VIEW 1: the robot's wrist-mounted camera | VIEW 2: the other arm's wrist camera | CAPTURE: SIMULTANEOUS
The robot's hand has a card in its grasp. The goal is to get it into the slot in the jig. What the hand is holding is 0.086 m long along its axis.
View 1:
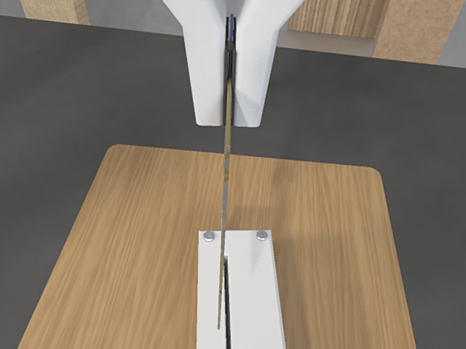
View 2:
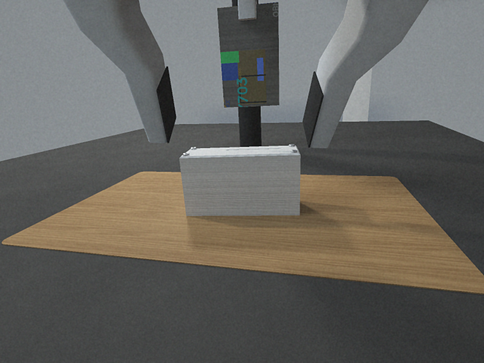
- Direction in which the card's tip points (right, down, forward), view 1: [-0.05, 0.68, 0.73]

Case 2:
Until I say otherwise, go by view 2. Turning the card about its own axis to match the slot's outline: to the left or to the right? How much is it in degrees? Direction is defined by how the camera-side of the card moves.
Right, 3.0 degrees

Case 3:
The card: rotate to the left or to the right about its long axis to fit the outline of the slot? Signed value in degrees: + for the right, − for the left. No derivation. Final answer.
3.0
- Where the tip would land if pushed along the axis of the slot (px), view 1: [220, 308]
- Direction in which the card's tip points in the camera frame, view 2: [0.05, 0.95, 0.32]
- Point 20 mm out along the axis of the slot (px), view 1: [228, 285]

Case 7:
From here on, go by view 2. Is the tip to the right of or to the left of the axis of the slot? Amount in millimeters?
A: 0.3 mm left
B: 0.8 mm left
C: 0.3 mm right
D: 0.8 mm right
B
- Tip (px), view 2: [251, 106]
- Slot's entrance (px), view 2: [253, 149]
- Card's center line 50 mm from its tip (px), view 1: [225, 172]
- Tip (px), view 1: [221, 261]
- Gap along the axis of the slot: 41.4 mm

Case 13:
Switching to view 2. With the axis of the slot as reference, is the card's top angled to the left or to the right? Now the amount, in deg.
Left, 0.1 degrees
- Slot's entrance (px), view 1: [227, 305]
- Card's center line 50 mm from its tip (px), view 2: [249, 50]
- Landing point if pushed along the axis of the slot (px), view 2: [252, 148]

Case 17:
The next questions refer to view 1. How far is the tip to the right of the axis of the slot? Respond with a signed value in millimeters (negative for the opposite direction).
-3.3

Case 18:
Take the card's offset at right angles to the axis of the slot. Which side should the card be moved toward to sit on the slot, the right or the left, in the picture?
right
